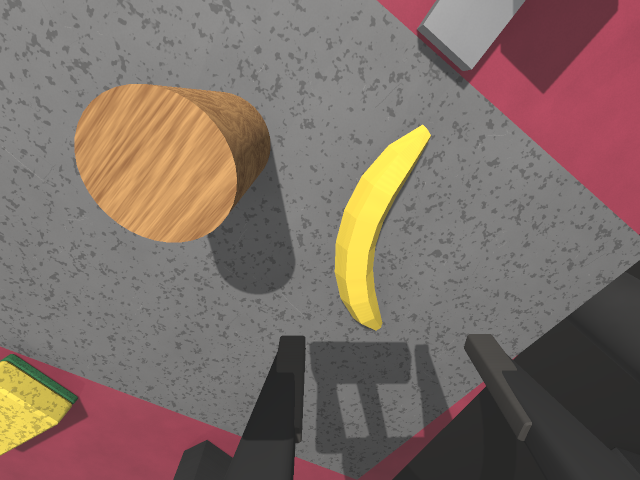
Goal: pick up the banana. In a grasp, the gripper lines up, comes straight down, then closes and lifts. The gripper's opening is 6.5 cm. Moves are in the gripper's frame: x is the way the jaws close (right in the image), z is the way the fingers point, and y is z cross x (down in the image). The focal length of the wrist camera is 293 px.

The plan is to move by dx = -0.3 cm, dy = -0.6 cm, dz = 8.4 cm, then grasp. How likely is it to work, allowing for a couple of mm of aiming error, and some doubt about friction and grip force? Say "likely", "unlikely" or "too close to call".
too close to call

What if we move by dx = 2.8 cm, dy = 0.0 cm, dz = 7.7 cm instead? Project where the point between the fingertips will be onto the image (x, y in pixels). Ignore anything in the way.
(403, 253)

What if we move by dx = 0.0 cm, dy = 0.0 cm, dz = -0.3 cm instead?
(386, 346)

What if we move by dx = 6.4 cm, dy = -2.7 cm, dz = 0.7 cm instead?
(550, 275)

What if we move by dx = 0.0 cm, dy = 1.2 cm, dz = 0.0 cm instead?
(382, 363)
